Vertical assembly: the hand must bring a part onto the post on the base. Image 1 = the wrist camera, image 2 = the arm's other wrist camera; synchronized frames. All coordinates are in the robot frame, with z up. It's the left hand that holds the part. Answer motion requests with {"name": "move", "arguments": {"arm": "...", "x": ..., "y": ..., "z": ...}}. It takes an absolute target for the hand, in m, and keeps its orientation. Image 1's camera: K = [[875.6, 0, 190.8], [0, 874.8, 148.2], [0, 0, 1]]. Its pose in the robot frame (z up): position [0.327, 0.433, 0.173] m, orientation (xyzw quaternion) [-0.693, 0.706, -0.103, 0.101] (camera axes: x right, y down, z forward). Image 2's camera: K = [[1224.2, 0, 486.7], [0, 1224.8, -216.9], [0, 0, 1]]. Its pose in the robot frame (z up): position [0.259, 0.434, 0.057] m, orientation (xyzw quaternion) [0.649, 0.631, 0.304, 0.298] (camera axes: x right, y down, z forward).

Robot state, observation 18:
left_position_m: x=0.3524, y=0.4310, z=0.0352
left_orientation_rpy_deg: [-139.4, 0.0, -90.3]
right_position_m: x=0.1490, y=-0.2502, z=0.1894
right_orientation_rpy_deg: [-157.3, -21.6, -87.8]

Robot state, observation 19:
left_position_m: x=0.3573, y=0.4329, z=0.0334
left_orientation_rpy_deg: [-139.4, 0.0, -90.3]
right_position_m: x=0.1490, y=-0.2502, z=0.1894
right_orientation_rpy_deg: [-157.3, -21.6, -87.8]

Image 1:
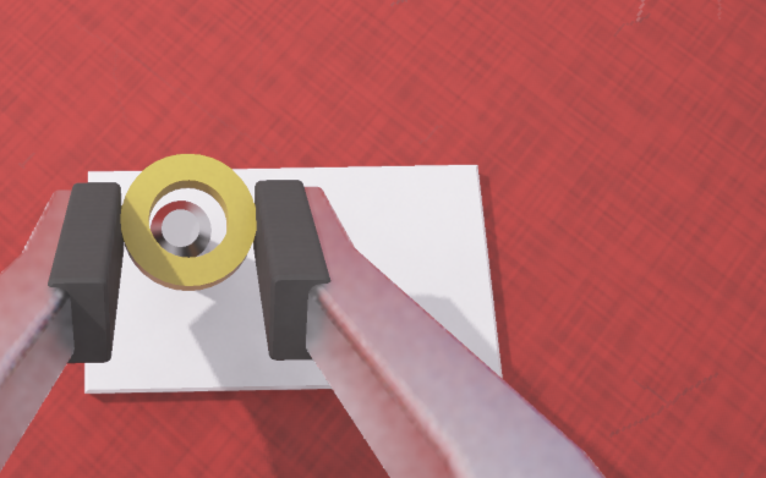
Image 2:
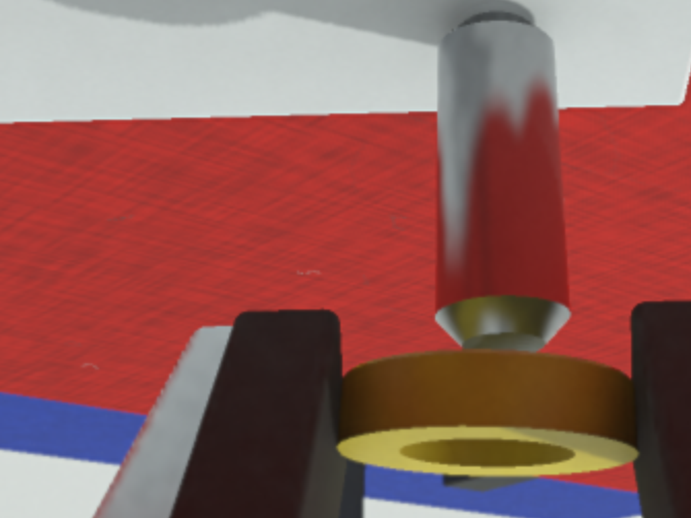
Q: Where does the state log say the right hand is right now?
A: x=0.1490, y=-0.2502, z=0.1894
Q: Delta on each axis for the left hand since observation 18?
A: x=0.0049, y=0.0019, z=-0.0018
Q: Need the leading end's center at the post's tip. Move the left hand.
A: {"name": "move", "arguments": {"arm": "left", "x": 0.3574, "y": 0.4341, "z": 0.0308}}
